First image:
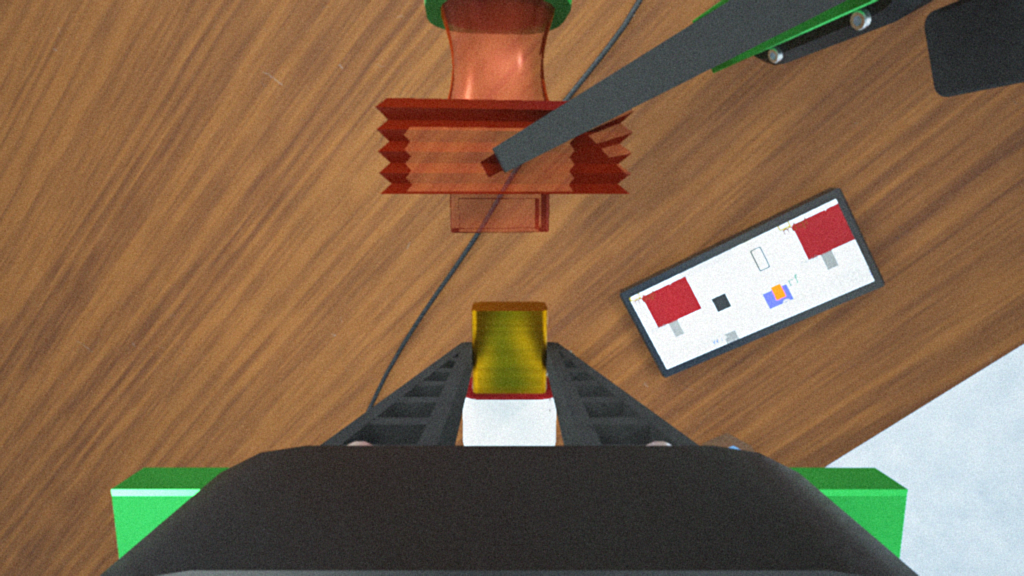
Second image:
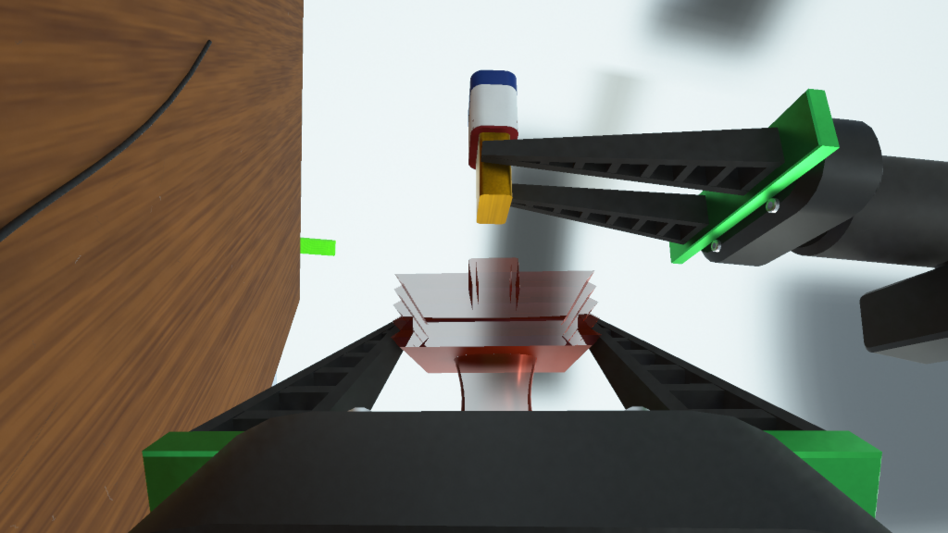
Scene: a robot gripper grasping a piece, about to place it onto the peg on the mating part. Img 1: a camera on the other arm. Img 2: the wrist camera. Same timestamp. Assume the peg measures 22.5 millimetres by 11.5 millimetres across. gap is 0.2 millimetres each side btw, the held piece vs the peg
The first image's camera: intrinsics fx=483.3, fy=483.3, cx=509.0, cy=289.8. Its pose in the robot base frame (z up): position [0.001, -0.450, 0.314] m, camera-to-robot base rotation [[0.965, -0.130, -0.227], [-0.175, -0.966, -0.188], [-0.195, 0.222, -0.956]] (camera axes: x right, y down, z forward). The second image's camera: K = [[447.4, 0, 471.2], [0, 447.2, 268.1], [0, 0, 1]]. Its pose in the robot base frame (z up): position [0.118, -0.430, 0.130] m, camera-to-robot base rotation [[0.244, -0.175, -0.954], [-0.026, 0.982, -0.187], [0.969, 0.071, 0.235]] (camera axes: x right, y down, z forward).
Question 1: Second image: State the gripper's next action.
Turn the piece 6.0 degrees clockwise, as seen from its back end. Shift the piece 3 mm towards the camera. Then guide it straight on.

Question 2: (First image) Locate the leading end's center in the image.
[498, 230]

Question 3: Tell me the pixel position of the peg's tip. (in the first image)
[509, 306]

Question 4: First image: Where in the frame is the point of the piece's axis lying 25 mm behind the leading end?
[497, 141]

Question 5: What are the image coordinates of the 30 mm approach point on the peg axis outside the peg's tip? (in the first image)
[509, 205]

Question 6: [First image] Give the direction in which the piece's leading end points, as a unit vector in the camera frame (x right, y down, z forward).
[0.00, 0.98, 0.21]

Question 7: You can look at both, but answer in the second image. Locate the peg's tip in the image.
[493, 210]

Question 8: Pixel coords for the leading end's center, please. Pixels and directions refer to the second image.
[493, 272]

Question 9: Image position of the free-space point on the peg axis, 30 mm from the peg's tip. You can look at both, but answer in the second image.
[494, 287]

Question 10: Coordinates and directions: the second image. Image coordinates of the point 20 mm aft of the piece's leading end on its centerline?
[494, 327]

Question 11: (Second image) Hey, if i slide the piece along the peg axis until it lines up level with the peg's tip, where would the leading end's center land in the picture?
[492, 214]

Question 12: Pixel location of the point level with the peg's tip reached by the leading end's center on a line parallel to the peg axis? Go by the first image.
[498, 306]
